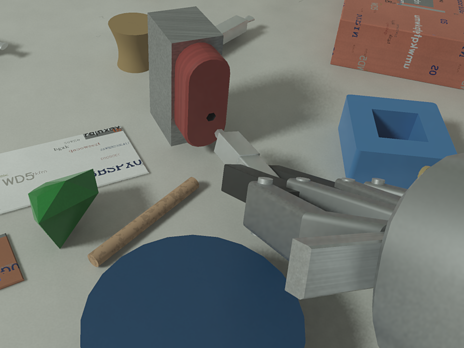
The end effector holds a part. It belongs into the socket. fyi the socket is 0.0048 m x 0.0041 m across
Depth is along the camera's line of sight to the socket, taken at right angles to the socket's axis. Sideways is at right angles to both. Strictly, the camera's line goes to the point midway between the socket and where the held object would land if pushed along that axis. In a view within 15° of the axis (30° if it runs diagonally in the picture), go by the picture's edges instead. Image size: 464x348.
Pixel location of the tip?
[218, 132]
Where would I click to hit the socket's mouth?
[211, 117]
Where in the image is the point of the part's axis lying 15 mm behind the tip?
[235, 151]
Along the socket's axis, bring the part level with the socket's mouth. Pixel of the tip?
[209, 120]
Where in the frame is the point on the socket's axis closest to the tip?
[220, 129]
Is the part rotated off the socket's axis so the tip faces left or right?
Left
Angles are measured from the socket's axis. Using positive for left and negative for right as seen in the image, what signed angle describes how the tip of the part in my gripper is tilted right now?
4°
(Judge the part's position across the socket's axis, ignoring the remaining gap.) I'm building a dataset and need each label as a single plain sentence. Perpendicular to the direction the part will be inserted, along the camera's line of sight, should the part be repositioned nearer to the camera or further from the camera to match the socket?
It should be repositioned nearer to the camera.
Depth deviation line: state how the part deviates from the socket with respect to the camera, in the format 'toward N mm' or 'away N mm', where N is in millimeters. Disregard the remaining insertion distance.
away 1 mm
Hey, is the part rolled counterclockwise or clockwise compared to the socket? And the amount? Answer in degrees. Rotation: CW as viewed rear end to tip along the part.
Hard to tell from this view: somewhere between 32° clockwise and 1° counterclockwise. A closer look or another angle would help.
